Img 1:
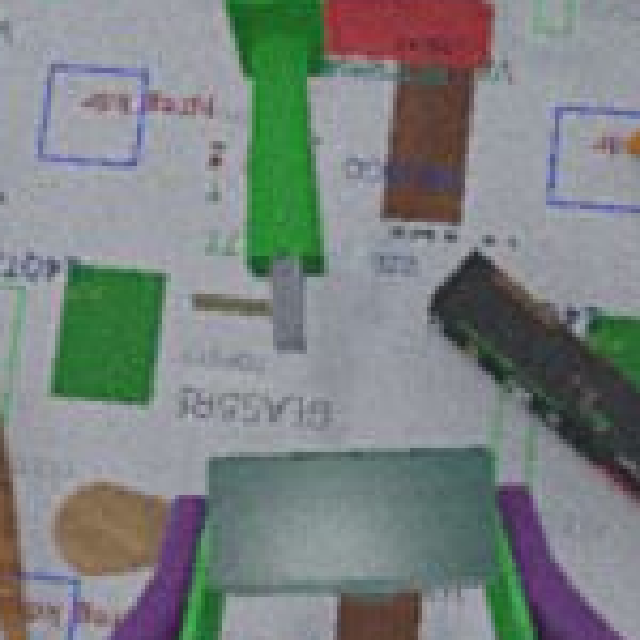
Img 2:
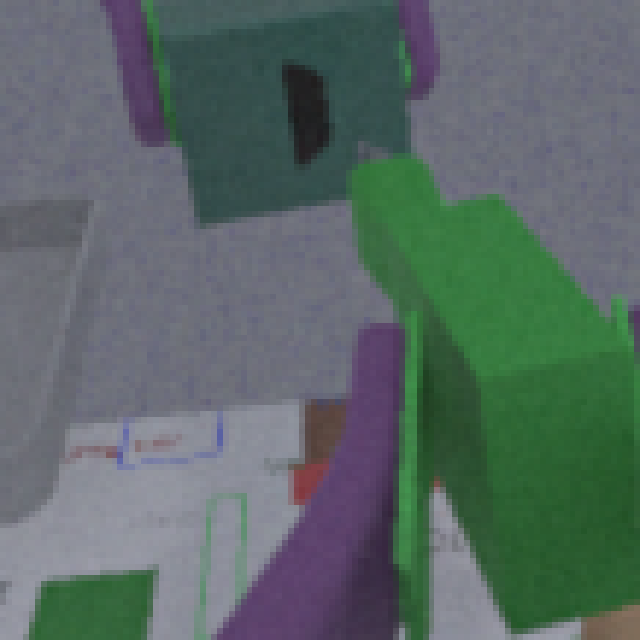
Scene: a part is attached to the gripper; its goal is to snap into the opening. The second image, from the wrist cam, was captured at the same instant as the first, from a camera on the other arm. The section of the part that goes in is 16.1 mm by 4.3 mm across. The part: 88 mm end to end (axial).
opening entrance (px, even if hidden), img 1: [335, 471]
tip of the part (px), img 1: [289, 346]
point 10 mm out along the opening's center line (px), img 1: [333, 401]
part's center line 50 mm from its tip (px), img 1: [278, 16]
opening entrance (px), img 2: [308, 112]
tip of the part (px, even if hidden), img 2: [378, 189]
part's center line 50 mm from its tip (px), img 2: [462, 325]
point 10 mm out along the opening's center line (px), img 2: [319, 139]
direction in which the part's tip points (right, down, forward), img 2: [-0.25, -0.34, 0.91]
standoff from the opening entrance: 19.6 mm
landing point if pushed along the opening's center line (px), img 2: [352, 134]
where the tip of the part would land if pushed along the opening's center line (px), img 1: [292, 478]
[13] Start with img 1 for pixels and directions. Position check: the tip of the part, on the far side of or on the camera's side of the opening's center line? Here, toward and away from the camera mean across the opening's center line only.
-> far side
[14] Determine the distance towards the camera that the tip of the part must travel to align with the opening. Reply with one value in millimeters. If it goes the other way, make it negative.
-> 5.1
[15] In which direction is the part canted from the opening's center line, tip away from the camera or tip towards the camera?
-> away
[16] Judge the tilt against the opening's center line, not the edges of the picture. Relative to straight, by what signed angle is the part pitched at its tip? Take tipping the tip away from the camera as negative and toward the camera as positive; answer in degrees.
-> -8°
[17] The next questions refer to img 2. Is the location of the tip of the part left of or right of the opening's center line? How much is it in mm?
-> right, 4.8 mm
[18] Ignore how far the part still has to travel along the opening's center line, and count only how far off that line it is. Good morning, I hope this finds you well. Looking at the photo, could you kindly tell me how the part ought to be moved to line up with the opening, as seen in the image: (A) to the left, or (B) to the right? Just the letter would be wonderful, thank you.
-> A
